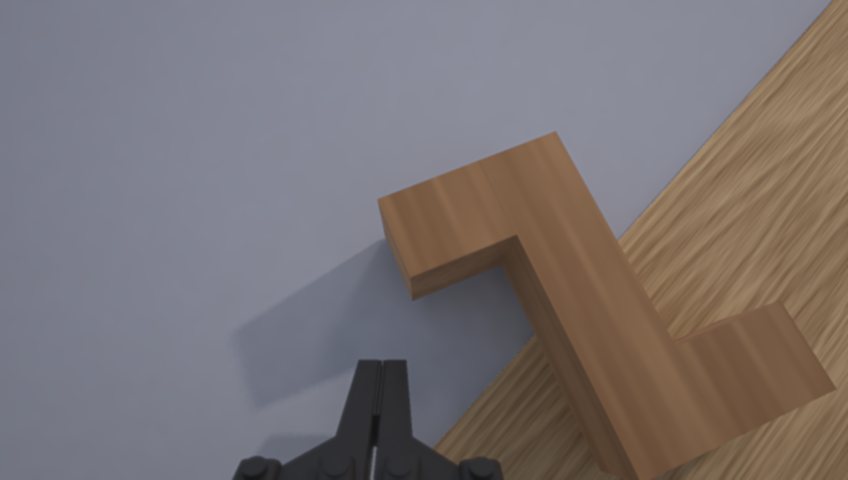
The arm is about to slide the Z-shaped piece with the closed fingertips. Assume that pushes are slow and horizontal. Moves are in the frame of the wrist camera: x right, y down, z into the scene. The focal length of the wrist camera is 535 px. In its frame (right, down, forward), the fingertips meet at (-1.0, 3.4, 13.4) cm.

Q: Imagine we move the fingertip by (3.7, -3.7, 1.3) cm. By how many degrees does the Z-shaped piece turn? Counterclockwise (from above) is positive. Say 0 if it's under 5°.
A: -8
